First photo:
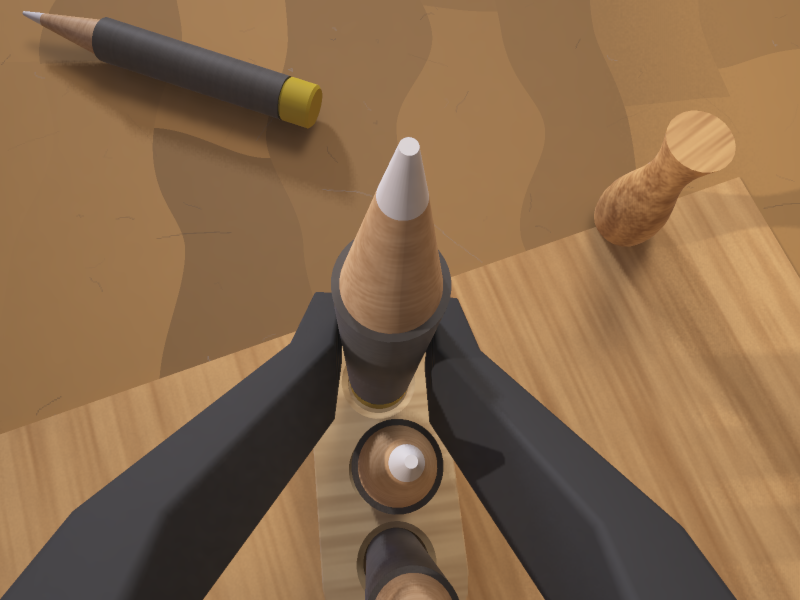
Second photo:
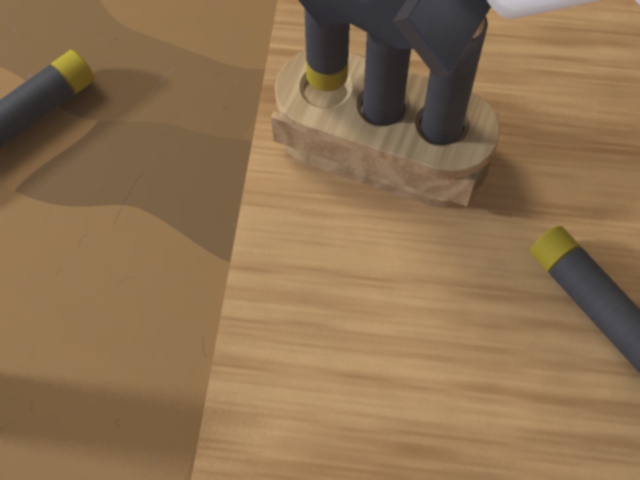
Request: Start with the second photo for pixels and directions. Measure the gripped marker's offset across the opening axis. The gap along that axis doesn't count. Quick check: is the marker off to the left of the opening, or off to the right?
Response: It's off to the right.
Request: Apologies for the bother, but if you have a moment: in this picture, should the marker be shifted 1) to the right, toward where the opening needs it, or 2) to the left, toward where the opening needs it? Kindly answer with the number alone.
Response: 2
